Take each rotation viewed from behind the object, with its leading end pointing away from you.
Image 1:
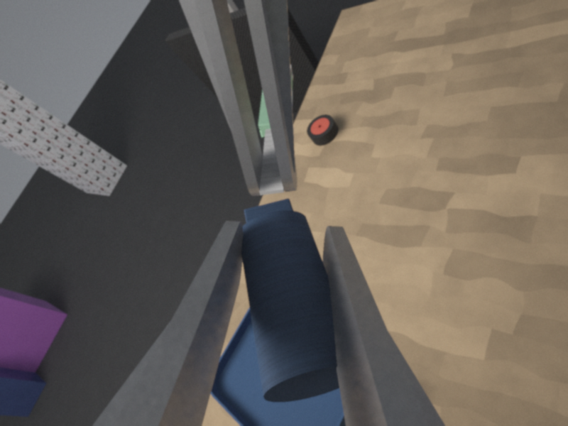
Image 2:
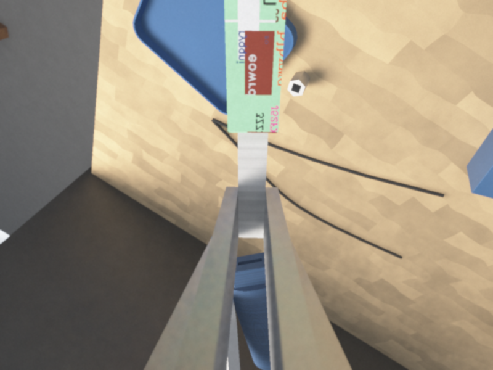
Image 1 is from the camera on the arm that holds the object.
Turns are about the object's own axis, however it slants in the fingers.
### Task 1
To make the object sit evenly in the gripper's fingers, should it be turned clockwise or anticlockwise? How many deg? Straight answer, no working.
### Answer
11° clockwise
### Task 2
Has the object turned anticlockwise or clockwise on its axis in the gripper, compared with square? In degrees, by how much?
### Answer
11° anticlockwise
